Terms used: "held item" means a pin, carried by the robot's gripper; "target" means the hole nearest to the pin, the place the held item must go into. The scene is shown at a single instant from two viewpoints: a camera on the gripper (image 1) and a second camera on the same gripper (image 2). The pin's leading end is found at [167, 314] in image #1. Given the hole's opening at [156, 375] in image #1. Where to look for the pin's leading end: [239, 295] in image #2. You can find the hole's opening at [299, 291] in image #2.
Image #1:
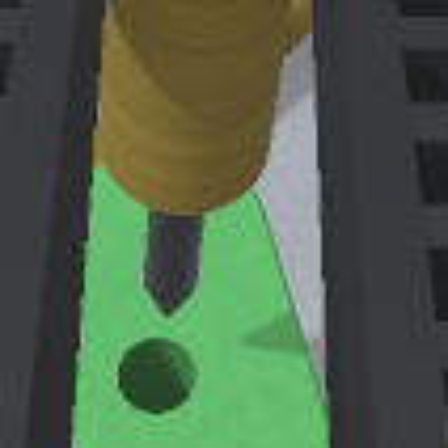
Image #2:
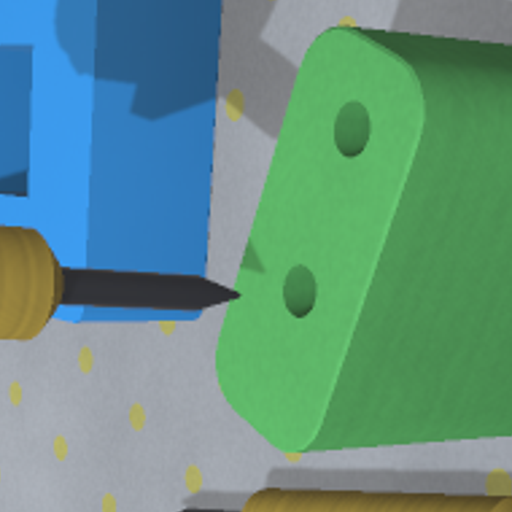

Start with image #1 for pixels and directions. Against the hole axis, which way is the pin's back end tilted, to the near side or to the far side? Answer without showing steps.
Near side
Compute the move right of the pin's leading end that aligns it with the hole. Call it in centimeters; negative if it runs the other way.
-0.06
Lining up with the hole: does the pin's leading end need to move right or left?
Left
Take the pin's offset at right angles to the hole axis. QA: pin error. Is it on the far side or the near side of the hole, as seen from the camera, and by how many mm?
Far side, 1.0 mm
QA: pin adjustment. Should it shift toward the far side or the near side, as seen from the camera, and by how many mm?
Near side, 1.0 mm
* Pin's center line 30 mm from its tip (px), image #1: [191, 55]
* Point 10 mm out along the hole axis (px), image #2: [211, 291]
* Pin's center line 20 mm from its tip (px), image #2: [45, 285]
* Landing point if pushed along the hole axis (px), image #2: [291, 294]
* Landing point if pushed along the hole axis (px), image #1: [167, 359]
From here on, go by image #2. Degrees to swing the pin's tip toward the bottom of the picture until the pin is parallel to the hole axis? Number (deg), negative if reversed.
-3
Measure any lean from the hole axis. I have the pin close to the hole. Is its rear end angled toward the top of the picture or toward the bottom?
Top
